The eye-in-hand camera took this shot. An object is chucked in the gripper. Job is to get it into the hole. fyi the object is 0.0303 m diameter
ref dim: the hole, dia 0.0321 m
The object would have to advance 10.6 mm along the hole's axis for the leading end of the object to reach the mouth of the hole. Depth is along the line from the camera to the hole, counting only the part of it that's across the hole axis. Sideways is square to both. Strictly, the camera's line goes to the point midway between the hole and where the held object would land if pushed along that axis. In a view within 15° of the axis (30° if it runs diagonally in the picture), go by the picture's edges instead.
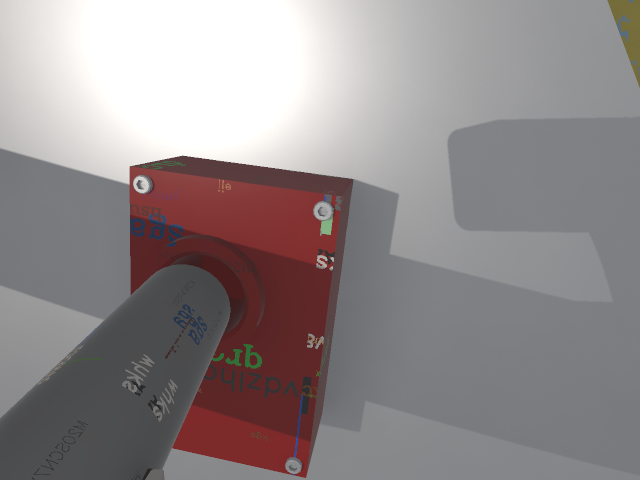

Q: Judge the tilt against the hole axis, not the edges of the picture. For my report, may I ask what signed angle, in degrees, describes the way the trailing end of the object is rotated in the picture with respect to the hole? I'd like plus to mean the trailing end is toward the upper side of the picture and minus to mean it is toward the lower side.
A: -6°

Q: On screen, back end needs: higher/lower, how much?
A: Higher, 6°

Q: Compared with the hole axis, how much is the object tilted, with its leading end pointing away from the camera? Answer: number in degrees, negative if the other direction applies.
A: 7

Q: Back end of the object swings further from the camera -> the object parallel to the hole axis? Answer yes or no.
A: yes

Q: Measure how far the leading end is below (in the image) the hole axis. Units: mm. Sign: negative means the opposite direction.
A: -1

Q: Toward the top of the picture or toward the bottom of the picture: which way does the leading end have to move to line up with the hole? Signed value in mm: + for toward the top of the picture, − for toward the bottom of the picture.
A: -1
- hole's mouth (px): (200, 298)
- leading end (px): (185, 307)
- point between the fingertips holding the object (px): (62, 477)
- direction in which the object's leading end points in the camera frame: [0.00, -0.26, 0.97]
